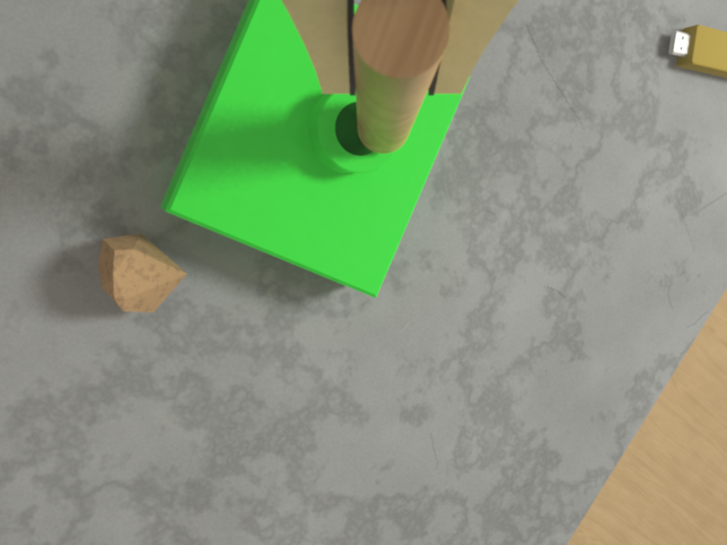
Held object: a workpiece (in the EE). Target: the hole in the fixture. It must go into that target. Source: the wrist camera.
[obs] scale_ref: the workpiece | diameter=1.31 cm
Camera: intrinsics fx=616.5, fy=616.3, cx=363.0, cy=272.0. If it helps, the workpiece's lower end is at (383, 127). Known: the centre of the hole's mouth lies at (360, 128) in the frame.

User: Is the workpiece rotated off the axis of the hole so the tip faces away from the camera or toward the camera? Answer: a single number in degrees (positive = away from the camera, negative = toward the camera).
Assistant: 19.3

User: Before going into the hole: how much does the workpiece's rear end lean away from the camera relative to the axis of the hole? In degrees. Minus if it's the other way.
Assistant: -19.3

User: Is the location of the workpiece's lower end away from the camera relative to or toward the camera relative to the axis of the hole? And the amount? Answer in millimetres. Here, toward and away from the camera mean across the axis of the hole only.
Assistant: away, 5 mm

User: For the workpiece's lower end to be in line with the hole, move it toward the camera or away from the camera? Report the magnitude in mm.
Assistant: toward, 5 mm

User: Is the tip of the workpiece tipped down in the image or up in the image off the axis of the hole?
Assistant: down

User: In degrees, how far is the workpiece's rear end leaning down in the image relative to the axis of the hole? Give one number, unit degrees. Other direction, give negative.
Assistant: -10.0
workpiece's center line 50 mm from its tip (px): (393, 73)
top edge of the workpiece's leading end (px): (378, 101)
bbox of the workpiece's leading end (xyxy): [357, 101, 409, 153]
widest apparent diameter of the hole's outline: 54 px
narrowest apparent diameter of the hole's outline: 49 px
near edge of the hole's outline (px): (335, 133)
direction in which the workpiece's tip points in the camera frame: [0.00, -0.05, 1.00]
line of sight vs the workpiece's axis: 10.5 deg
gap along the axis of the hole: 3 mm
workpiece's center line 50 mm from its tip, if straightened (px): (493, 107)
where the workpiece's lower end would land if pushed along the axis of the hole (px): (379, 128)
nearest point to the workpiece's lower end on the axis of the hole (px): (363, 128)
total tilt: 21.7 deg
